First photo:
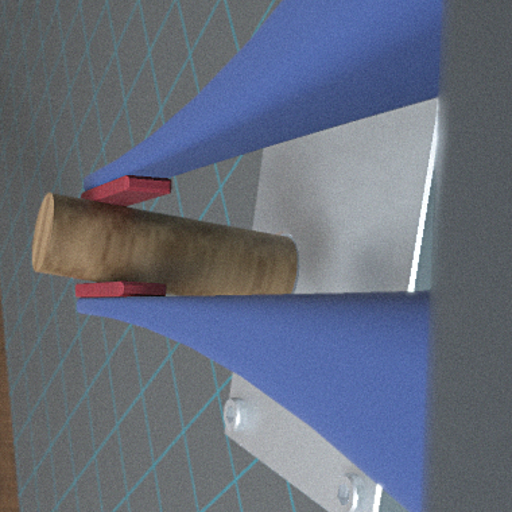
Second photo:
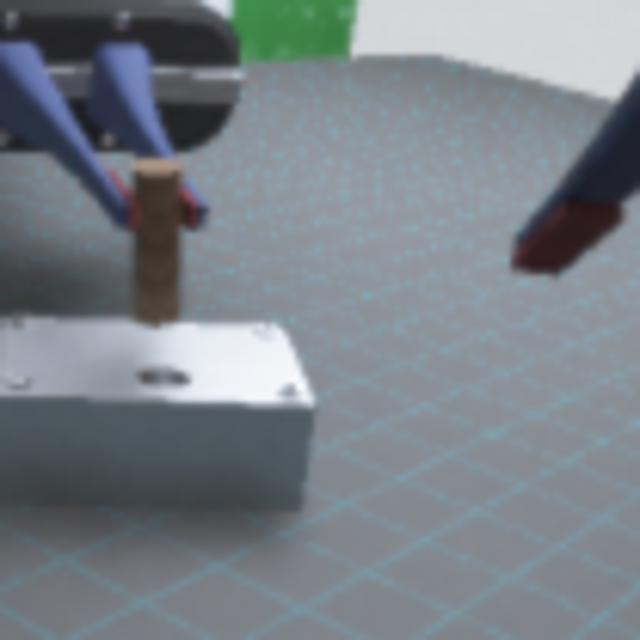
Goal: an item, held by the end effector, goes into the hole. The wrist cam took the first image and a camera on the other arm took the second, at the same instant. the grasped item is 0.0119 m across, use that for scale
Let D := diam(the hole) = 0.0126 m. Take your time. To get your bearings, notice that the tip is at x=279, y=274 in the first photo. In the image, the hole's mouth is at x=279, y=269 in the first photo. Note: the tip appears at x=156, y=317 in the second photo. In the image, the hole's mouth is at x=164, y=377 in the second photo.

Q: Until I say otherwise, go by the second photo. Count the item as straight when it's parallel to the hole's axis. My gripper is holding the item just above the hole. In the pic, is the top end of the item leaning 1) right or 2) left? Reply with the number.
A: 2
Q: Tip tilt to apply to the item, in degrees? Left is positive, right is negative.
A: +5°
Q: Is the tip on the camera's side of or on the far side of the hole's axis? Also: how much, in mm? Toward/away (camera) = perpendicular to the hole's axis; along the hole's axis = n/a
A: Far side, 16 mm
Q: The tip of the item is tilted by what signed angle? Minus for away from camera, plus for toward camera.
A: -4°
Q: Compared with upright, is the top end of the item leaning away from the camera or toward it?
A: toward
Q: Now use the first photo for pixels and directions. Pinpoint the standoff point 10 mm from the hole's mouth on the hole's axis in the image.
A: x=226, y=265
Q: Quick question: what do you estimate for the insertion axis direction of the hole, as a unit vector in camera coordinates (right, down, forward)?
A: [0.96, 0.06, 0.26]
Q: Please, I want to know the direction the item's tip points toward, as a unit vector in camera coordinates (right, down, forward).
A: [0.97, 0.16, 0.20]
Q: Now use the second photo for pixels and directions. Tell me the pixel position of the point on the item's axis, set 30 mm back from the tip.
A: x=156, y=199
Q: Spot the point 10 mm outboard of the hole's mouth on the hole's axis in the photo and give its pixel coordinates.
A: x=167, y=336
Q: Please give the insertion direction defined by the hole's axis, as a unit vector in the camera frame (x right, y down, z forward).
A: [-0.16, 0.86, 0.49]
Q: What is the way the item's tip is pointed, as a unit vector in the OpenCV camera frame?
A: [-0.09, 0.82, 0.57]
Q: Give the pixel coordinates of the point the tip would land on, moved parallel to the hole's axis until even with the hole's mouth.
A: x=153, y=351
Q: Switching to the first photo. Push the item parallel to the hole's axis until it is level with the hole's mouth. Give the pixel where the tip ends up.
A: x=329, y=277
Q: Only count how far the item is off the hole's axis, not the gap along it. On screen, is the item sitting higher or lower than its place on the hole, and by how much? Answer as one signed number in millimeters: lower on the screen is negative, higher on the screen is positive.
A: -1 mm
